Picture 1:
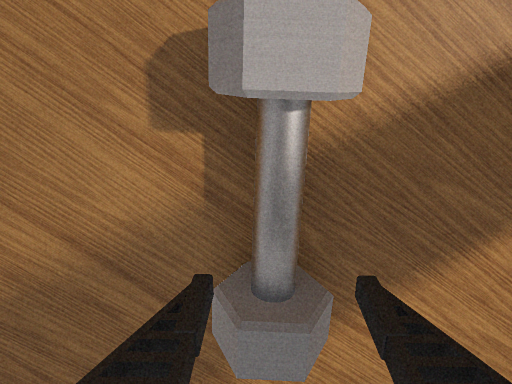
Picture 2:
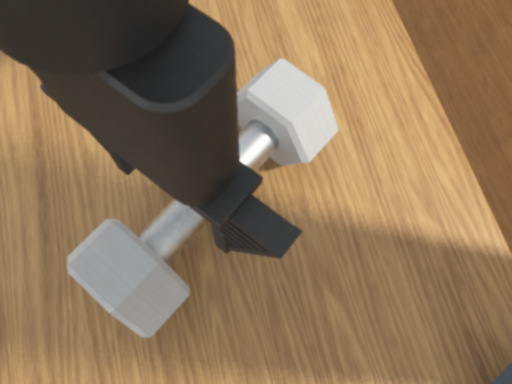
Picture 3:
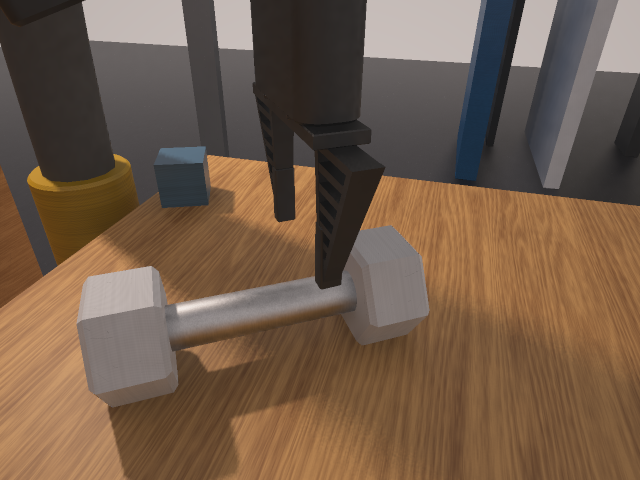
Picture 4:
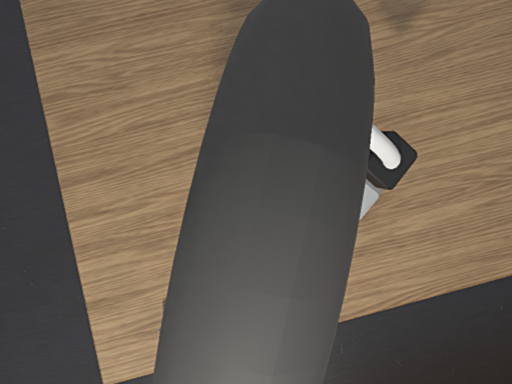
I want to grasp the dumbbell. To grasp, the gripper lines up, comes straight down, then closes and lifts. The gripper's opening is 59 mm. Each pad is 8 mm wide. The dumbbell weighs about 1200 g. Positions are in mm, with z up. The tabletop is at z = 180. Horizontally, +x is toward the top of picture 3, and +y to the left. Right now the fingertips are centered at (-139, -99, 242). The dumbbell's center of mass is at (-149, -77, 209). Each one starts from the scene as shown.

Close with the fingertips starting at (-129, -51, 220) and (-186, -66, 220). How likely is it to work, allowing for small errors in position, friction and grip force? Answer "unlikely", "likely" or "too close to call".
unlikely

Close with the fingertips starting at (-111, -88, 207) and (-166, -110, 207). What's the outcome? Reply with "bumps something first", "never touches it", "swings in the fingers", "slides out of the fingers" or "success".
swings in the fingers

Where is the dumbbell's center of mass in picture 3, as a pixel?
(263, 308)

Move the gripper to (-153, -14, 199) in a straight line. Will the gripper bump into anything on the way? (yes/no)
yes

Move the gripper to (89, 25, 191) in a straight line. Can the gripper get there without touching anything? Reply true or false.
false
